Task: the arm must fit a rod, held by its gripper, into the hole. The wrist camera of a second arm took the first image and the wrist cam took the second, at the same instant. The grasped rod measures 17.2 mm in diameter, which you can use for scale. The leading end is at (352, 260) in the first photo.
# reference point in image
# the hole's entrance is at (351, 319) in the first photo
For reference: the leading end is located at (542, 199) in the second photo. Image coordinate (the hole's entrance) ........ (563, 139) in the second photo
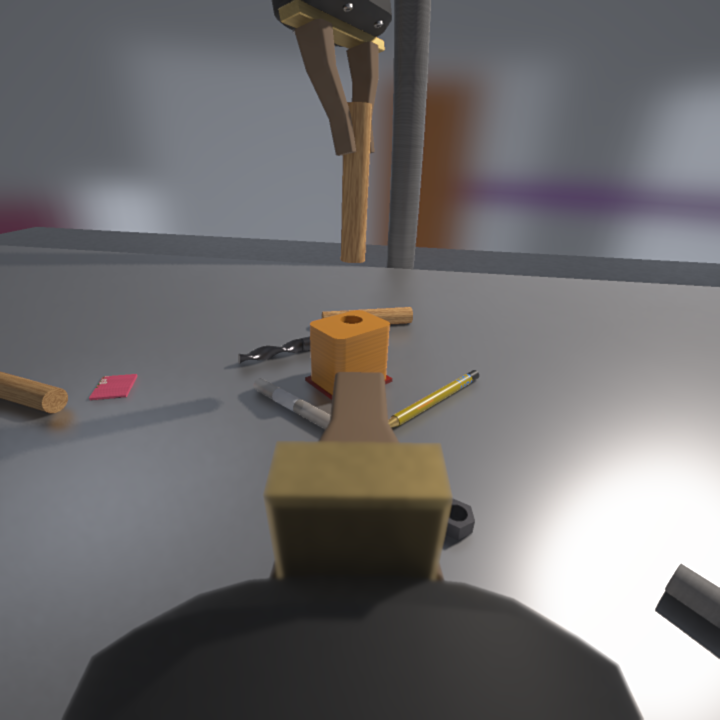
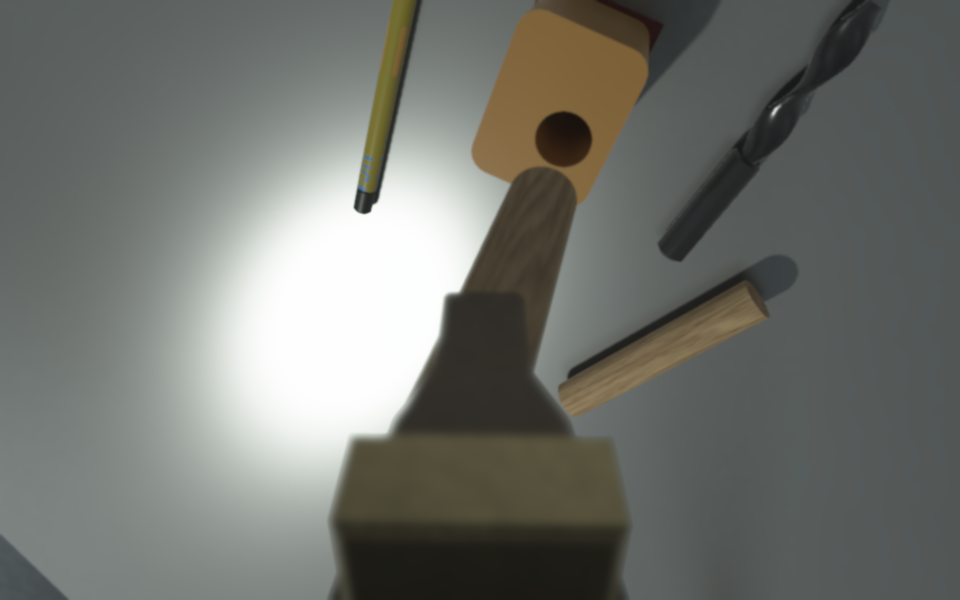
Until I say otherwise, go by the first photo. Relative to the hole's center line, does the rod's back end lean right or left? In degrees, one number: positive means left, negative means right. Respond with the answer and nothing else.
-1

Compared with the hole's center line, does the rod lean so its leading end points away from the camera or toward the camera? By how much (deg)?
0 degrees
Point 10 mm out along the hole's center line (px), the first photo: (351, 307)
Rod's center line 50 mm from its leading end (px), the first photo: (355, 183)
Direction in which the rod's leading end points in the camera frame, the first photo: [-0.04, 0.89, 0.45]
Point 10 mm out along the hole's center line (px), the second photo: (559, 151)
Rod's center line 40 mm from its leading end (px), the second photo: (511, 281)
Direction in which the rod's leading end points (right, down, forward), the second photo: [0.22, -0.54, 0.81]
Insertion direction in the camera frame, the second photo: [0.22, -0.53, 0.82]
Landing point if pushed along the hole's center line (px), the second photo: (563, 140)
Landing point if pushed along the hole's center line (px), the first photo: (351, 319)

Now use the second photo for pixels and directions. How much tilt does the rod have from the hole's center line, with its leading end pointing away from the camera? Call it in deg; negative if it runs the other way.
-1
